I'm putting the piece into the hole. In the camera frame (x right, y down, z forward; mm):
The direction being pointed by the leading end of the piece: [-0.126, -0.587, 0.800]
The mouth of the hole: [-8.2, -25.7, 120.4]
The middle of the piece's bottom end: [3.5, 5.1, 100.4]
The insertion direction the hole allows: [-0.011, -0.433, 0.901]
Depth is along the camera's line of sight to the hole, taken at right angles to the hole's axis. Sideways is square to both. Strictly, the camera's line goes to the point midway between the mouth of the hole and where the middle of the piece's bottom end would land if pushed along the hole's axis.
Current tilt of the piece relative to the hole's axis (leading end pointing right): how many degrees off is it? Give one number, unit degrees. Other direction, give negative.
-7.0

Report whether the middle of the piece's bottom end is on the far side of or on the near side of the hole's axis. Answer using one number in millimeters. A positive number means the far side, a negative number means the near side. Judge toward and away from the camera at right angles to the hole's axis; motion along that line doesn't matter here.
18.7

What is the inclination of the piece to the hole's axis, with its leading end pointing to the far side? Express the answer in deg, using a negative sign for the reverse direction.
-10.4

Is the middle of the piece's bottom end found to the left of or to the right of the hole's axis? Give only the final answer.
right
